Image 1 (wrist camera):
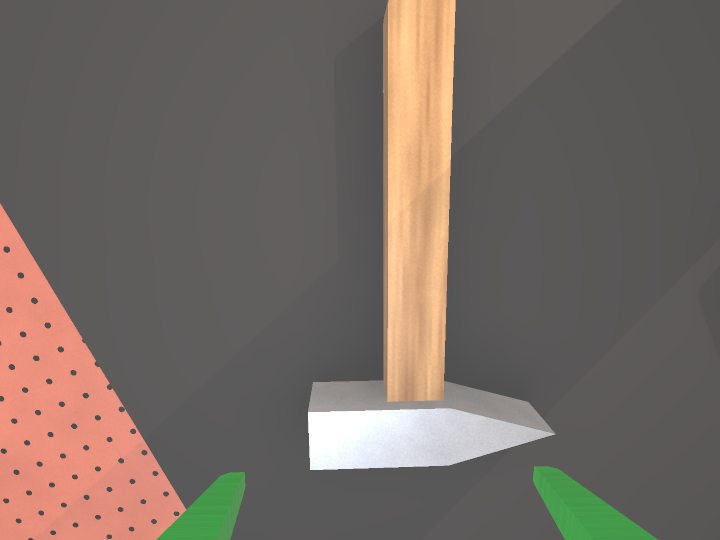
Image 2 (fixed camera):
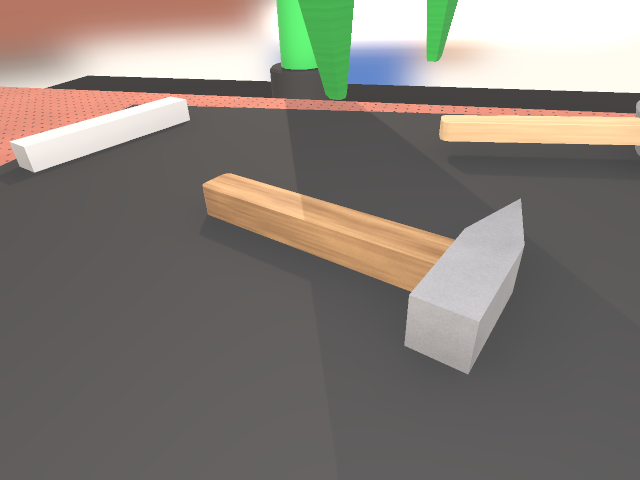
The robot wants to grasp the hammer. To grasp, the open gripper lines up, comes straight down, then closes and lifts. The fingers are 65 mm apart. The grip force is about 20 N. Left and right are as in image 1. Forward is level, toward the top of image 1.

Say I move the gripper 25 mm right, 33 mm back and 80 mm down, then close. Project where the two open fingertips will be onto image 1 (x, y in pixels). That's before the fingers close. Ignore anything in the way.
(353, 415) and (502, 413)

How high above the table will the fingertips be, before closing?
17 mm

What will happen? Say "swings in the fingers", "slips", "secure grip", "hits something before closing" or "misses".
hits something before closing
